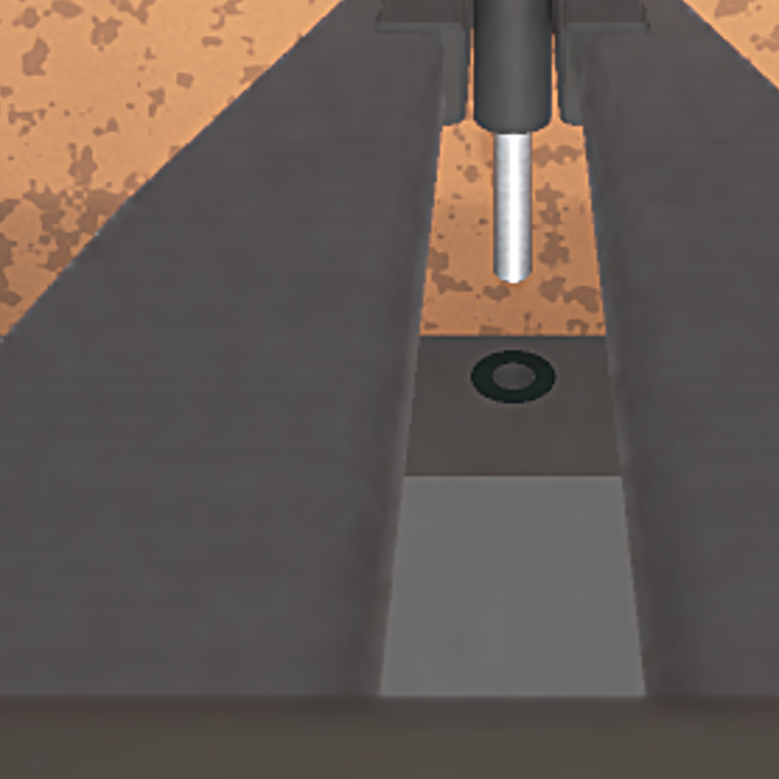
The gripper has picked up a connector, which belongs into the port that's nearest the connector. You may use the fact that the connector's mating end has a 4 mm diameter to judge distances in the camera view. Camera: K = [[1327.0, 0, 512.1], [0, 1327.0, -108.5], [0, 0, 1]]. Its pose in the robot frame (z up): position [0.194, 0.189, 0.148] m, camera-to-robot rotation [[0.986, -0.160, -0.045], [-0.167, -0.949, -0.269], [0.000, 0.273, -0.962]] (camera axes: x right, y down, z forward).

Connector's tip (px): [512, 275]
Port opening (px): [513, 376]
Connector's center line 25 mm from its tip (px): [512, 53]
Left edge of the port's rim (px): [492, 376]
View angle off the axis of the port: 54 deg
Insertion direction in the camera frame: [0.00, 0.96, 0.27]
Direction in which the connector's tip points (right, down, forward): [0.00, 0.96, 0.27]
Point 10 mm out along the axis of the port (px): [513, 295]
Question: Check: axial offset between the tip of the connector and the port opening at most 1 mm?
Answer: No
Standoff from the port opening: 14.0 mm
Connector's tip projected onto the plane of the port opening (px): [512, 391]
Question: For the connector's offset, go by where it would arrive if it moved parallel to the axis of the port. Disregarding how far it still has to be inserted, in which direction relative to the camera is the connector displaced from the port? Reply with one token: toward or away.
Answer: toward
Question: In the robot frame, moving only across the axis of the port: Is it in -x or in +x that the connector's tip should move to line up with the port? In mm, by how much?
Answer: +x, 0.1 mm
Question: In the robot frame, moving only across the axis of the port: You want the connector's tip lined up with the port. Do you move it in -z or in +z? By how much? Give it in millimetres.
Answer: -z, 2.5 mm
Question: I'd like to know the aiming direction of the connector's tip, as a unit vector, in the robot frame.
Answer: [-0.17, -0.99, 0.00]
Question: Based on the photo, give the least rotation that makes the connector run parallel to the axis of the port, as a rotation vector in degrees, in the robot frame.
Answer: [0, 0, 0]
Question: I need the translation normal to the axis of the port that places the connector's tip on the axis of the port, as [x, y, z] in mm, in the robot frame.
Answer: [0.1, 0.0, -2.5]
